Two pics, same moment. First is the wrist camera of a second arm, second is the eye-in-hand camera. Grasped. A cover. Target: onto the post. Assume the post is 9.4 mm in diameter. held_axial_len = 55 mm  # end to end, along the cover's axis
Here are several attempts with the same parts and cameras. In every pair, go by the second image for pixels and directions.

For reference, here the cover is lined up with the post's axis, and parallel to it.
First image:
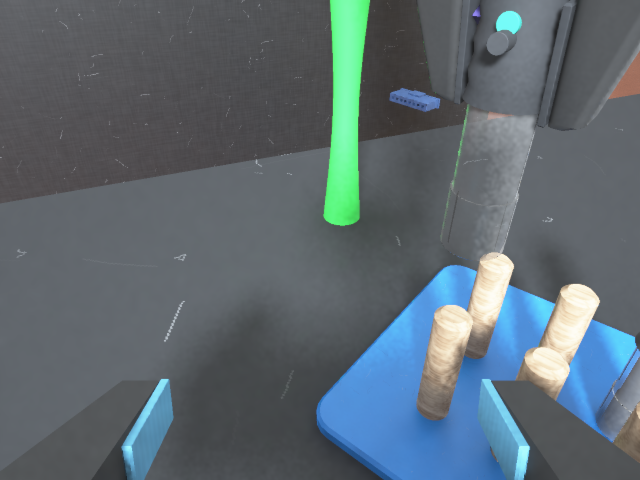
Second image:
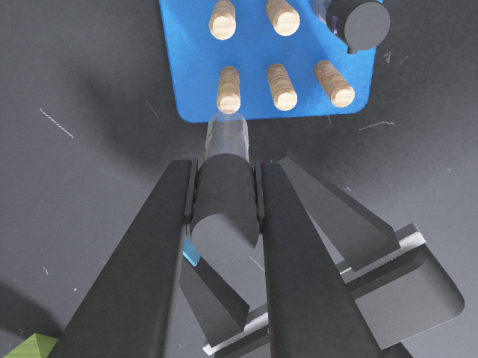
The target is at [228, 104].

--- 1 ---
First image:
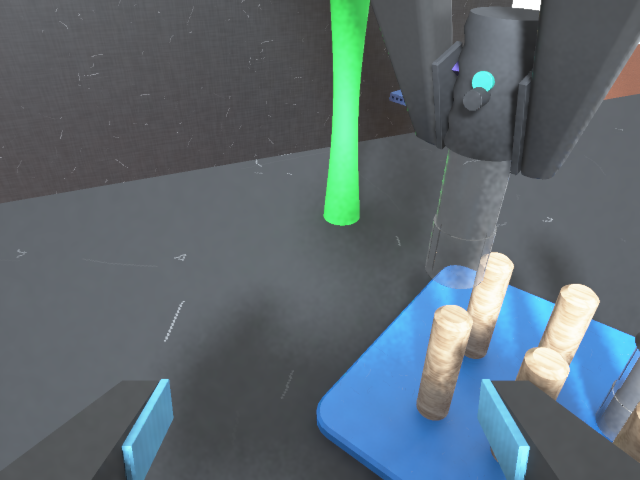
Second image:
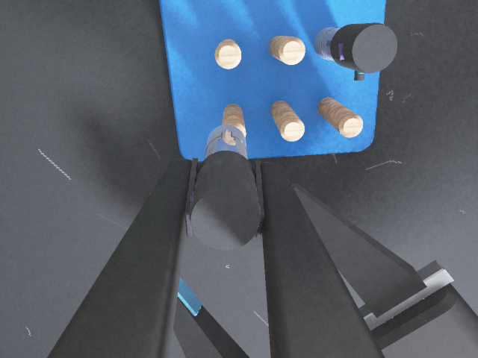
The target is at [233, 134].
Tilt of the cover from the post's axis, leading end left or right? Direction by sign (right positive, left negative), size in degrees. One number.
0

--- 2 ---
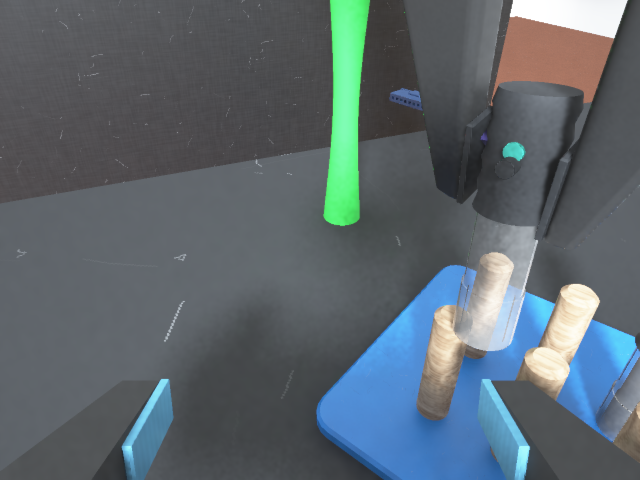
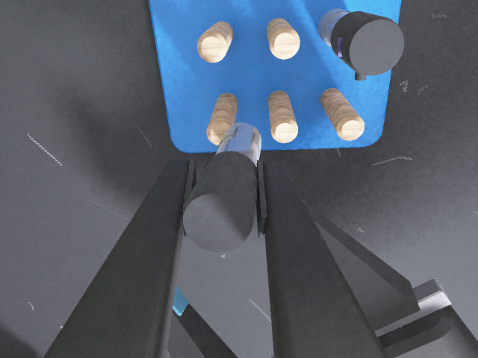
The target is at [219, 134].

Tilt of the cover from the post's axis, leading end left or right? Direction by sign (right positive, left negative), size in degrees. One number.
4
